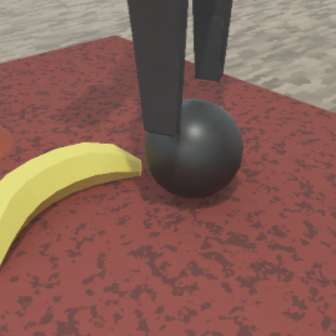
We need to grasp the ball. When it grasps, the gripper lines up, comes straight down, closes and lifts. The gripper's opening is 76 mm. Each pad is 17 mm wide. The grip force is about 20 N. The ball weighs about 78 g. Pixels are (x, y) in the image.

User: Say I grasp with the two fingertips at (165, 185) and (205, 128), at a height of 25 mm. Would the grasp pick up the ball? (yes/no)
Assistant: yes
